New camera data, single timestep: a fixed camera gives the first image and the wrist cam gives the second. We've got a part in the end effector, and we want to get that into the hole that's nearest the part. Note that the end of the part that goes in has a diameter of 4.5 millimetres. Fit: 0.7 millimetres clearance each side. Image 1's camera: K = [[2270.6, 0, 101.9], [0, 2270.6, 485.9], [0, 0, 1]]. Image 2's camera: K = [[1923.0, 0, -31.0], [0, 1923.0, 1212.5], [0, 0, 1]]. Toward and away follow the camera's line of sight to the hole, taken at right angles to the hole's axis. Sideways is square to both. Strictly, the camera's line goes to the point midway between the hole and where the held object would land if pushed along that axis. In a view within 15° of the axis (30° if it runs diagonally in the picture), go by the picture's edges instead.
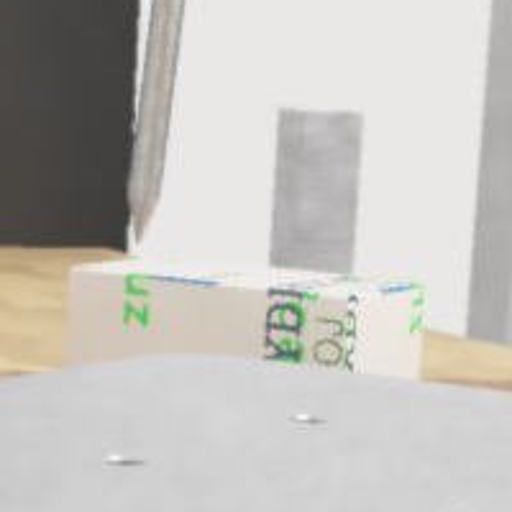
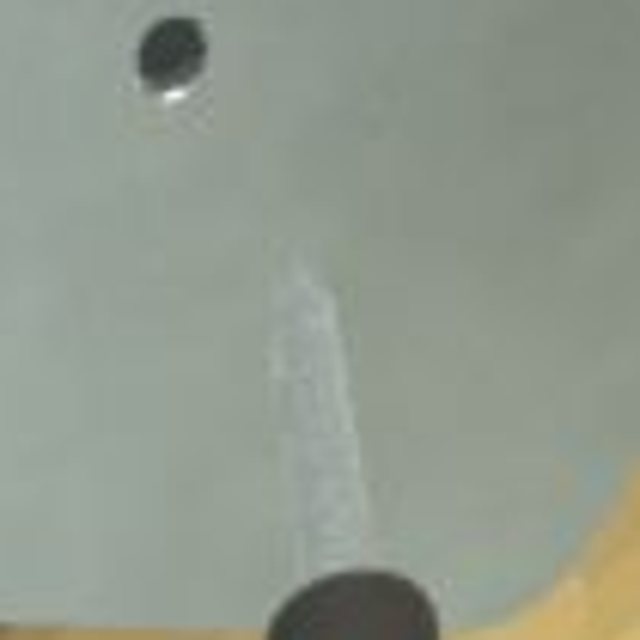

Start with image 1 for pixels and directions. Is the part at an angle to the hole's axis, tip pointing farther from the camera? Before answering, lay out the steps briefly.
If it were straight, the part would be seen about 85° from end-on
It's seen about 98° from end-on
Its rear end leans 98 - 85 = 13° farther from the camera, so its tip points closer to the camera
Answer: no

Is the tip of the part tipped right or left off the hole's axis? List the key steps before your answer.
Tip at (137, 244)
20 mm back along its center line: (156, 95)
If it were straight, that would be at (145, 90)
The difference has a component of 11.6 px right
At about 7.6 px/mm, that's 11.6 / 7.6 = 1.5 mm
Its rear end leans asin(1.5 / 20) = 4° that way, so its tip points left
Answer: left
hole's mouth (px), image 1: (126, 461)
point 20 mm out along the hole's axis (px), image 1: (133, 313)
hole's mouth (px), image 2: (172, 58)
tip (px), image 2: (291, 261)
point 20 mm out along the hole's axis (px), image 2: (250, 193)
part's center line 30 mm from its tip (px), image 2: (334, 534)
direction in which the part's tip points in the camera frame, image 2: [0.00, -0.84, 0.54]
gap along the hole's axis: 29.3 mm
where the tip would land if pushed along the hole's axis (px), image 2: (172, 56)
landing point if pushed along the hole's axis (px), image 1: (127, 461)
